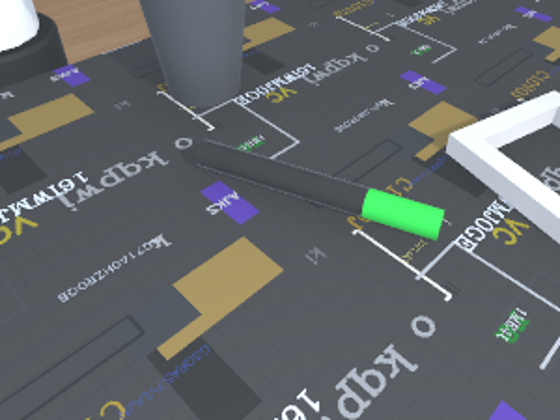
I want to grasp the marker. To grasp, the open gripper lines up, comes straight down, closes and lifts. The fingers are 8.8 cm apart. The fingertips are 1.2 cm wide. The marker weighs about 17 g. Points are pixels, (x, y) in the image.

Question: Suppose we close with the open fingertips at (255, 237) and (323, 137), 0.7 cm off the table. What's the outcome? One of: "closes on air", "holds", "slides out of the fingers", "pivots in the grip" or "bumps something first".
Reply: holds
